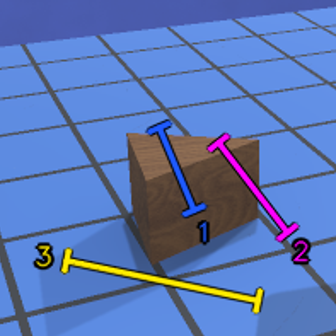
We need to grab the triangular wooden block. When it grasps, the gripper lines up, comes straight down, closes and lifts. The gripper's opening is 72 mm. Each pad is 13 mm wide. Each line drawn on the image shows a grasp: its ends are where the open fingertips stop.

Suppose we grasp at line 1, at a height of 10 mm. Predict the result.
A finger hits the triangular wooden block on the way in.
